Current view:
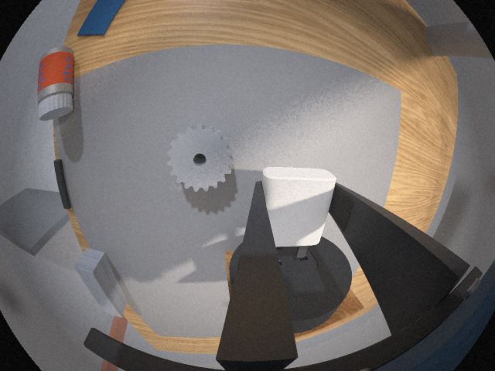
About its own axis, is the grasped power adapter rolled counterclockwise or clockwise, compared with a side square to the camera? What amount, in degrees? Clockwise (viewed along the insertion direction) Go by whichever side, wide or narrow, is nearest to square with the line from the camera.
Counterclockwise, 18°
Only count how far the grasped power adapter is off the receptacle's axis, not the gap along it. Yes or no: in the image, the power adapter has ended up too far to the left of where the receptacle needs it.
Yes
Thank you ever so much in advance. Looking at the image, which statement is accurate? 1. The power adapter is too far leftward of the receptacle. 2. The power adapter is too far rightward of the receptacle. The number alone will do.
1
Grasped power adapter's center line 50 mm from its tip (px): [297, 195]
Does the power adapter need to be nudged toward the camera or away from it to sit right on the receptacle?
Away from it
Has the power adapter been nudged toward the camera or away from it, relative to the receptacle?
Toward it
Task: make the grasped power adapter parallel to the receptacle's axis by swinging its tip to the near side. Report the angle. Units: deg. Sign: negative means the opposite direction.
+1
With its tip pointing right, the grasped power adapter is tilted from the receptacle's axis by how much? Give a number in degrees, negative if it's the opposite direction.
-2
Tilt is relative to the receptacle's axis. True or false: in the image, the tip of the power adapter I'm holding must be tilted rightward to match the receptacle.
True
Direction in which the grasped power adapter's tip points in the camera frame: [-0.02, 0.92, 0.39]
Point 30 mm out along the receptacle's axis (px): [296, 230]
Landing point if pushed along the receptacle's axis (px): [284, 263]
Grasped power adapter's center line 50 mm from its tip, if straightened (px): [294, 194]
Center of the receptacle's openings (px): [290, 260]
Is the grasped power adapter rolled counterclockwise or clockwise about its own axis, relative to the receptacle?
Clockwise
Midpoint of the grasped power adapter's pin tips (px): [285, 256]
